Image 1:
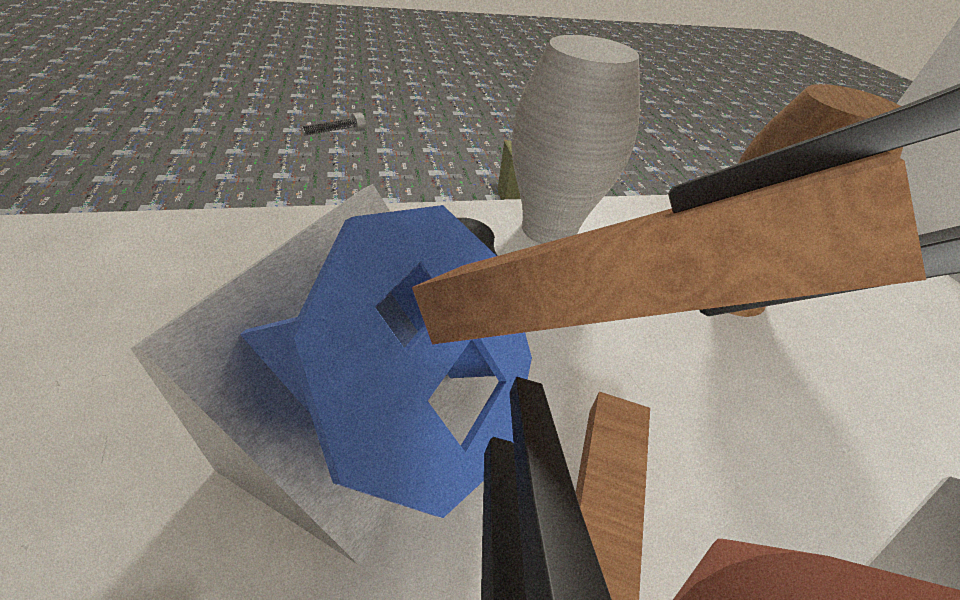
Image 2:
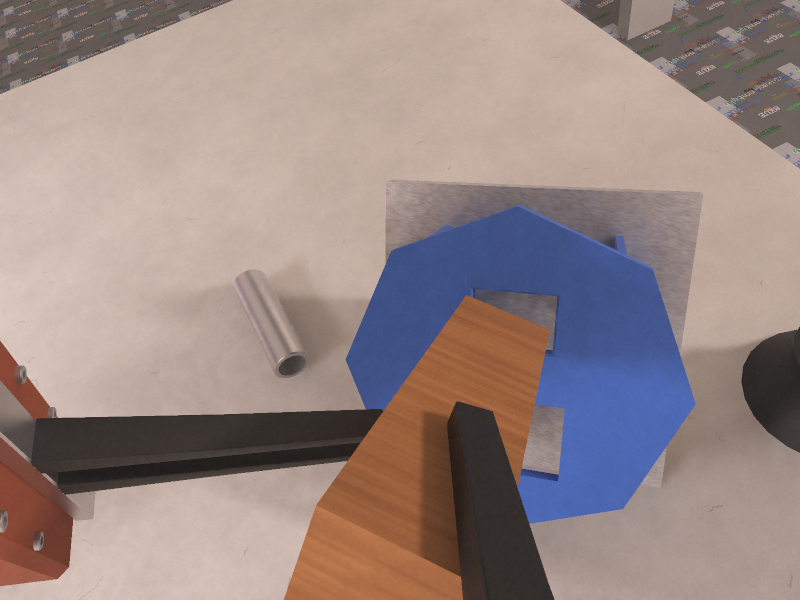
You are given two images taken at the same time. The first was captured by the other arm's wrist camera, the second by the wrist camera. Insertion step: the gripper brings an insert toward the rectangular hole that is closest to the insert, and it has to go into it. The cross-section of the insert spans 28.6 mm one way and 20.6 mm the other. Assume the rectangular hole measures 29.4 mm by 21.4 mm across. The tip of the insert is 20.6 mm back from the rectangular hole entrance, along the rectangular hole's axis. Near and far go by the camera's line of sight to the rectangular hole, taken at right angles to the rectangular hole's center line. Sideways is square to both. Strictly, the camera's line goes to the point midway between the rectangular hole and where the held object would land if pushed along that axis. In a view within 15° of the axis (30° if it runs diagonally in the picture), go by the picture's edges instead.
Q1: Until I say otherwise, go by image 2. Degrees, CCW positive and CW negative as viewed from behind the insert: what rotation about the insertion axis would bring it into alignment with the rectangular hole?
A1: 18.4°

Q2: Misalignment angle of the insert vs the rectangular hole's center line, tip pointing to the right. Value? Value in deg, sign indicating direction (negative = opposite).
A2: -0.6

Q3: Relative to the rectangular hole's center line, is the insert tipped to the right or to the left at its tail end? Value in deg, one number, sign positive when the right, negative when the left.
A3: 0.6

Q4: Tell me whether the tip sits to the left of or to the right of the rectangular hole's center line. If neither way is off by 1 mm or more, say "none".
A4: left

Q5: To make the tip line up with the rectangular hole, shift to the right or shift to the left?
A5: right
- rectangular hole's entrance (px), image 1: [414, 306]
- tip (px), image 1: [448, 302]
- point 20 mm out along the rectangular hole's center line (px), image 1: [451, 298]
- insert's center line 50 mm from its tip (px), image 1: [573, 276]
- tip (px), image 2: [496, 339]
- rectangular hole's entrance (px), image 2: [512, 322]
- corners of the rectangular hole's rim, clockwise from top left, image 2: [472, 289], [557, 296], [552, 354], [470, 345]
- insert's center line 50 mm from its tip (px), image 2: [468, 403]
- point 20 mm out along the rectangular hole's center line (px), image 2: [504, 340]
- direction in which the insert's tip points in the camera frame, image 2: [0.28, -0.27, 0.92]
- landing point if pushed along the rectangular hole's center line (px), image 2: [504, 320]
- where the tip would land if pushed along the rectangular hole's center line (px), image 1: [410, 310]
